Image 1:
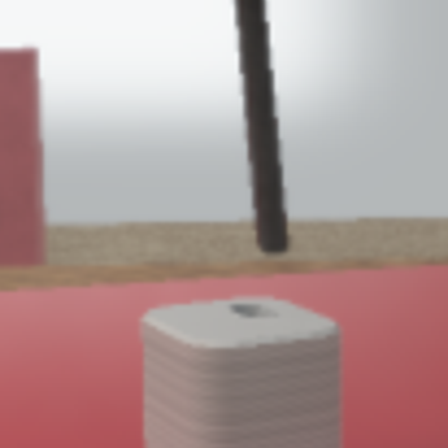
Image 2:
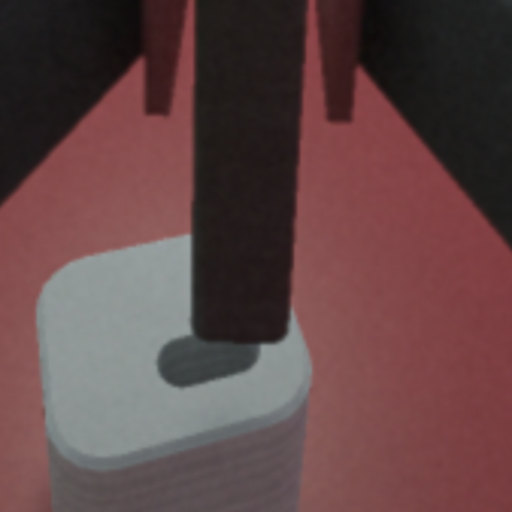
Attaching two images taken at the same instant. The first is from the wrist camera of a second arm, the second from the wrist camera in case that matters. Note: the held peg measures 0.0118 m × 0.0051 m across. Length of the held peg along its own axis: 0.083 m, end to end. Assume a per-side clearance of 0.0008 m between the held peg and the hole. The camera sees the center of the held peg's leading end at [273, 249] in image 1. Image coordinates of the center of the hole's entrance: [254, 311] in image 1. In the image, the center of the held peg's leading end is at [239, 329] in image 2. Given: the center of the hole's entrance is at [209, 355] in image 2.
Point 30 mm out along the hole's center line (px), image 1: [252, 148]
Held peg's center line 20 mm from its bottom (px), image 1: [263, 143]
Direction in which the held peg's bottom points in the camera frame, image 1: [0.09, 0.98, 0.19]
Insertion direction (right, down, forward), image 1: [0.00, 0.99, 0.17]
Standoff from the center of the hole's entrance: 11 mm
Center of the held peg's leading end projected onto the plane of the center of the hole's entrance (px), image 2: [236, 388]
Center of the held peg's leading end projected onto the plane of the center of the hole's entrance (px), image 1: [273, 306]
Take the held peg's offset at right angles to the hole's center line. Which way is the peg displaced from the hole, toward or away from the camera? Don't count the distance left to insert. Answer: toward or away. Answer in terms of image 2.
toward
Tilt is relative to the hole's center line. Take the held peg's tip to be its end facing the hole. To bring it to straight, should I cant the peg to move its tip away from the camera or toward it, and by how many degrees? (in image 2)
Tip away from the camera, 5°
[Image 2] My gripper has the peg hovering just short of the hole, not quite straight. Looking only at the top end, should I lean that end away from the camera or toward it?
Toward the camera.
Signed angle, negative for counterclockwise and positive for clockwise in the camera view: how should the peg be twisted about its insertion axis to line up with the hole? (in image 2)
-18°
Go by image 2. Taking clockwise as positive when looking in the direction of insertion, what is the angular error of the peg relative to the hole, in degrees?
18°
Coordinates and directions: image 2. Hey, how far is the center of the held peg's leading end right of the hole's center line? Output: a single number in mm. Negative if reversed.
+4
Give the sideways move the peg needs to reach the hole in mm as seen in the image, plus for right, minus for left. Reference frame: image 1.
-4 mm
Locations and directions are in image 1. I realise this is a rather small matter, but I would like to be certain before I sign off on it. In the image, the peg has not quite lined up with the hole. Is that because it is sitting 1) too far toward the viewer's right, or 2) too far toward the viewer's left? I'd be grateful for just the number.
1
